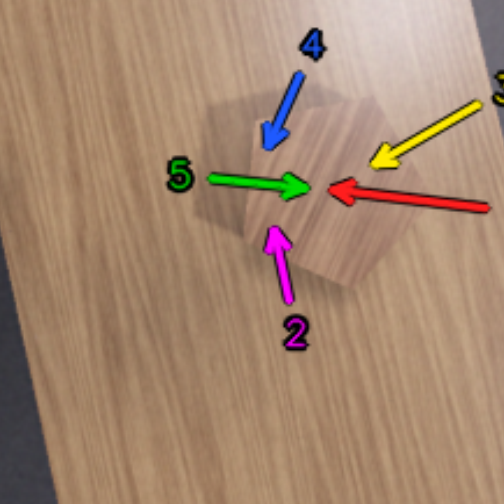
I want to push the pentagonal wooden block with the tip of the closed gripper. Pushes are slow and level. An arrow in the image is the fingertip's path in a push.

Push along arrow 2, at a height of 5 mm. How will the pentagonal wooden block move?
It slides, and turns clockwise by about 25° (seen from above).
